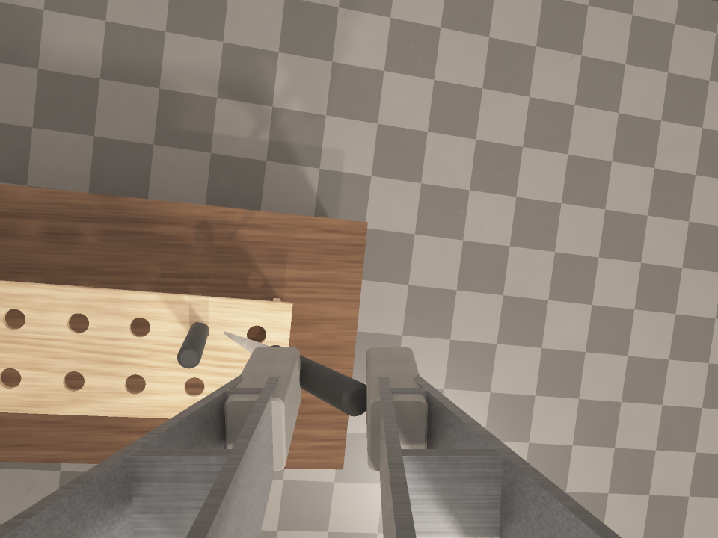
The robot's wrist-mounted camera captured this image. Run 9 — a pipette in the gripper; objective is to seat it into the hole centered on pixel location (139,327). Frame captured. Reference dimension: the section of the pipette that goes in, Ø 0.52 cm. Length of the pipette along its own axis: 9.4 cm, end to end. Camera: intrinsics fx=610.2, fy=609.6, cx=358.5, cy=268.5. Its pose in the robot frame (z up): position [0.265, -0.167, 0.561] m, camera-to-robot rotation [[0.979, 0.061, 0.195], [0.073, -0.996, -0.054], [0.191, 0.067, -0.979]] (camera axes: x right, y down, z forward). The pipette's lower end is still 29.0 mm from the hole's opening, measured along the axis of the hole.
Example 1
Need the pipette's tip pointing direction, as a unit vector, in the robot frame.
[-0.31, -0.03, -0.95]
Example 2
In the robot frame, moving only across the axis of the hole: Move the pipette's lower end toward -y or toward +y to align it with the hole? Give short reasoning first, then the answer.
Move to the right ≈ -32.2 mm, along [1.00, 0.07, 0.00]
Move toward the bottom of the picture ≈ 1.8 mm, along [0.07, -1.00, 0.00]
y: -32.2 × 0.07 + 1.8 × -1.0 = -4.1 mm
Final answer: -y
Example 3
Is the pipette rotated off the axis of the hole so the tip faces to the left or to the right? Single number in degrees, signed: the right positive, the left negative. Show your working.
Tip at (224, 332)
50 mm back along its center line: (279, 360)
If it were straight, that would be at (220, 365)
The difference has a component of 59.1 px to the right
At about 3.82 px/mm, that's 59.1 / 3.82 = 15.5 mm
Its rear end leans asin(15.5 / 50) = 18° that way, so its tip points to the left
Final answer: -18
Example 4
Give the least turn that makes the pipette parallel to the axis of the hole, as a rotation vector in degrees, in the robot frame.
[1, -18, 0]
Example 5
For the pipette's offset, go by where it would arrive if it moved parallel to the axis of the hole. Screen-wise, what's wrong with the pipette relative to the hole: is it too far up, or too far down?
It's too far up on the screen.
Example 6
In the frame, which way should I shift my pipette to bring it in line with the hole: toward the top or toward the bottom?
bottom
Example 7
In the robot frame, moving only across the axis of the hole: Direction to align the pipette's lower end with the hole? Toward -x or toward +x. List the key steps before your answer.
Move to the right ≈ -32.2 mm, along [1.00, 0.07, 0.00]
Move toward the bottom of the picture ≈ 1.8 mm, along [0.07, -1.00, 0.00]
x: -32.2 × 1.0 + 1.8 × 0.07 = -32.1 mm
Final answer: -x
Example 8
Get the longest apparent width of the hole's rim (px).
21
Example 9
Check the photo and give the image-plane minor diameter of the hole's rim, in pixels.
20
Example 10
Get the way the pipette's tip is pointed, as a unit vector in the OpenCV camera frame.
[-0.49, -0.06, 0.87]
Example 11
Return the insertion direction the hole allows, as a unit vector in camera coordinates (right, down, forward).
[-0.19, -0.07, 0.98]
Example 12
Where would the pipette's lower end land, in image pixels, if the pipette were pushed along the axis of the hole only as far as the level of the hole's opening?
(226, 320)
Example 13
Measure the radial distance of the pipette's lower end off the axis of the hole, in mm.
32.2
